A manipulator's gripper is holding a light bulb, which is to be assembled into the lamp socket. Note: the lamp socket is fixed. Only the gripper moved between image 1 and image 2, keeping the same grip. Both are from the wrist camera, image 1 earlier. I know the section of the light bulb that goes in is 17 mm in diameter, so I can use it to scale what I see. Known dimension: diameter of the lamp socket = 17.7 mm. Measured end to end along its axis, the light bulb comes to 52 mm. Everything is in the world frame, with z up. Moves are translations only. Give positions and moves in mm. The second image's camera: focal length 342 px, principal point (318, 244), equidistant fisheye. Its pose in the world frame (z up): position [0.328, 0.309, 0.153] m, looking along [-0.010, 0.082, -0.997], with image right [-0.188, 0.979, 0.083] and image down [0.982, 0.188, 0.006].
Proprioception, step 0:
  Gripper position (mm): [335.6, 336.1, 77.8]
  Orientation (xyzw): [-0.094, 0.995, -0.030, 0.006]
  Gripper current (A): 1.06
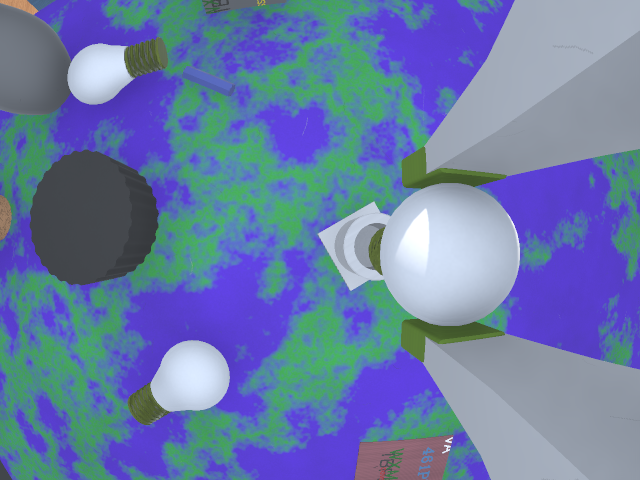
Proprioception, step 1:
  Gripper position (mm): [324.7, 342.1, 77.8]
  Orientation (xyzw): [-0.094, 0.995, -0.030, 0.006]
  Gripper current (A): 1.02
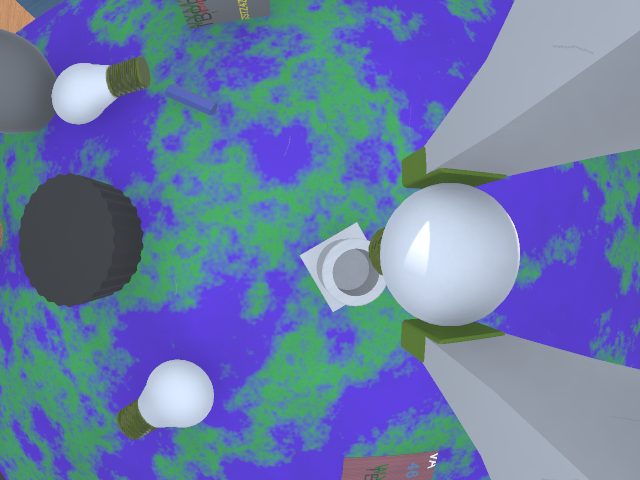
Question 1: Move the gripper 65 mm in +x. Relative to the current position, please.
[65.0, 0.0, 0.0]

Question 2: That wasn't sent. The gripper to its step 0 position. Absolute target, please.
[335.6, 336.1, 77.8]
